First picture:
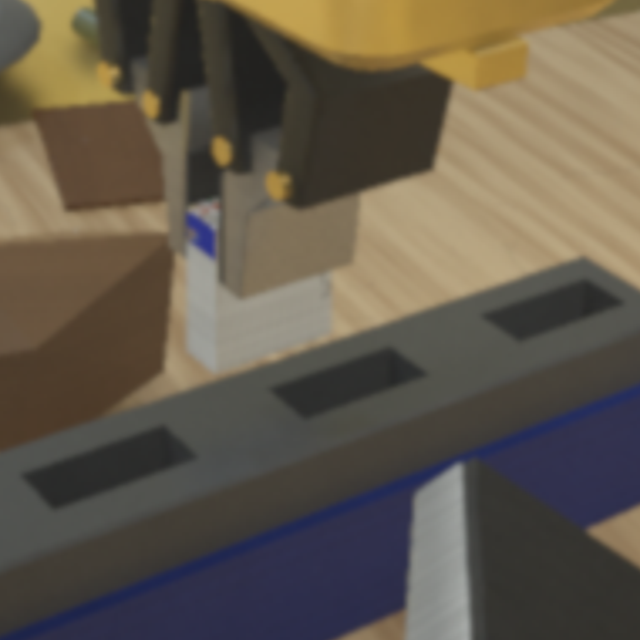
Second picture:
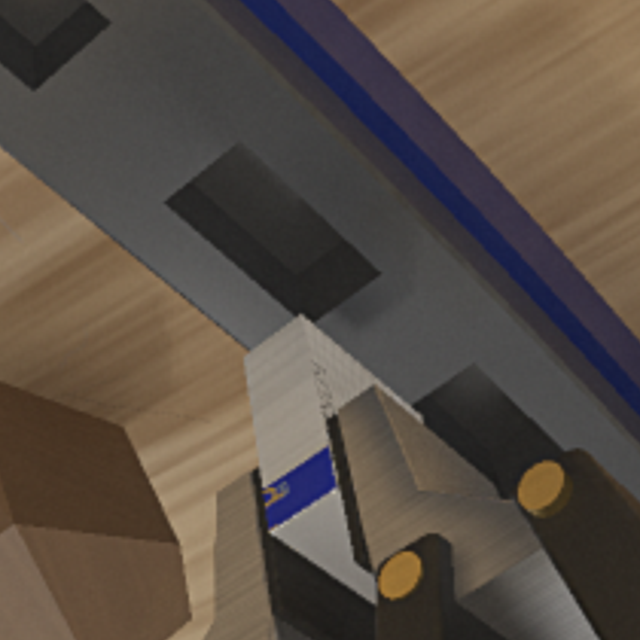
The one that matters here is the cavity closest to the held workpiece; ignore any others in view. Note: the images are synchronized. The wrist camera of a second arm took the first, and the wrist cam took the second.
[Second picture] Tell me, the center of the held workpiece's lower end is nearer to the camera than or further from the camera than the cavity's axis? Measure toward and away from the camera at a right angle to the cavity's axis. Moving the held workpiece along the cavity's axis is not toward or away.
Further

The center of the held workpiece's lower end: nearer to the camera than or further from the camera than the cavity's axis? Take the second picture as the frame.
Further

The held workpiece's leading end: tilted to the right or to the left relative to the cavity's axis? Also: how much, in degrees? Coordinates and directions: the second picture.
0 degrees

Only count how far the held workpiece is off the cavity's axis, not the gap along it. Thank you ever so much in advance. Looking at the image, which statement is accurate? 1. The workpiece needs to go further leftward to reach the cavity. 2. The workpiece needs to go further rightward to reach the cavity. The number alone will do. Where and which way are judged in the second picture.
1

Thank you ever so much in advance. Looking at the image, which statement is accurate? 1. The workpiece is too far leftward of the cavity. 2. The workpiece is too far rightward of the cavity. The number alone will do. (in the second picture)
2

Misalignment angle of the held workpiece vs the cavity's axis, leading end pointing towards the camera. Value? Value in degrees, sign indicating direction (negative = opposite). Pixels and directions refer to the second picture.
0

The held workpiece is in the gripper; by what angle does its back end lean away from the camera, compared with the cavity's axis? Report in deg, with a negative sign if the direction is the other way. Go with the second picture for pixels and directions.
0
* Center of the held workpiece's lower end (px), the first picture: [260, 343]
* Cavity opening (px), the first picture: [349, 381]
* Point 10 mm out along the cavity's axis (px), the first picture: [350, 332]
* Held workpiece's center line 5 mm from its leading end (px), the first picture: [260, 317]
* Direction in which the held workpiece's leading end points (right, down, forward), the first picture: [-0.03, 0.93, 0.36]
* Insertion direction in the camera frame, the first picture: [-0.03, 0.93, 0.36]
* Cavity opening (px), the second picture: [276, 239]
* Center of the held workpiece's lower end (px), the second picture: [335, 387]
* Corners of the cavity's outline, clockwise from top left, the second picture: [162, 202], [240, 140], [382, 273], [307, 327]
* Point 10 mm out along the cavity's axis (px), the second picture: [287, 291]
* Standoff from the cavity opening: 10 mm
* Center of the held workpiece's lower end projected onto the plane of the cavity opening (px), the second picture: [323, 332]
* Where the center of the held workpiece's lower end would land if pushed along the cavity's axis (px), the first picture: [259, 394]

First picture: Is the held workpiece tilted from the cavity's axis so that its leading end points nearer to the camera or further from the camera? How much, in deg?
0 degrees
